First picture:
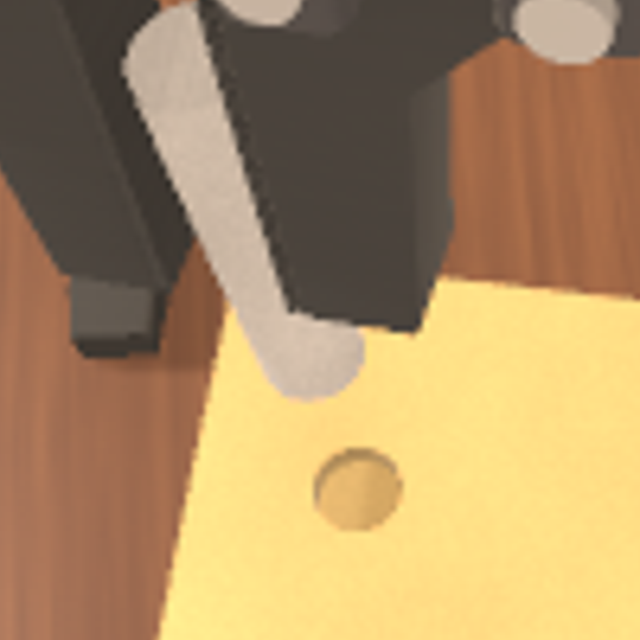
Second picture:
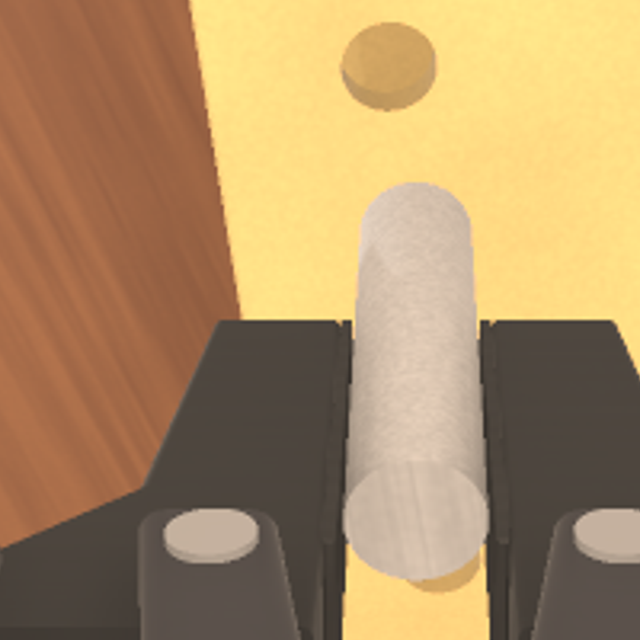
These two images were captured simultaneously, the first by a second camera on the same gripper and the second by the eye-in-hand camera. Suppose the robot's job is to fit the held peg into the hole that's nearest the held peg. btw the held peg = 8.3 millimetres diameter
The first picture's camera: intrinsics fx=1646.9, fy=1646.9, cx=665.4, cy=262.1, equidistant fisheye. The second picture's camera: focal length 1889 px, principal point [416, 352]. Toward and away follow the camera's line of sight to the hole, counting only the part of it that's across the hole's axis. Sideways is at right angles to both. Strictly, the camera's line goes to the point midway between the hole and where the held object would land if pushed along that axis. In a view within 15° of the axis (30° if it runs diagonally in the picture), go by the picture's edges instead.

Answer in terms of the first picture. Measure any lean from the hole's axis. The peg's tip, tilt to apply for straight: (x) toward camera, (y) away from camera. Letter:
y
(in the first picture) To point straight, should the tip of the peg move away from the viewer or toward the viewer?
away
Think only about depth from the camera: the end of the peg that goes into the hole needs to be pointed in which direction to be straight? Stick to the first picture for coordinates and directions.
Away from the camera
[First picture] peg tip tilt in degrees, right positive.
2
